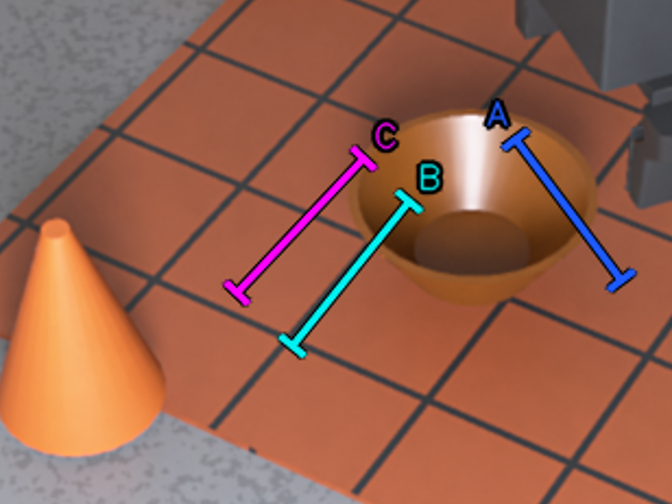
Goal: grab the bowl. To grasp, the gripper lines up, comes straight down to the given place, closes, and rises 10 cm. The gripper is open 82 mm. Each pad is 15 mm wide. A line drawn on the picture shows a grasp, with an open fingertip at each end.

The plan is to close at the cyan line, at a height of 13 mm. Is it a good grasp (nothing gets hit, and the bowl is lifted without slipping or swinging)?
No
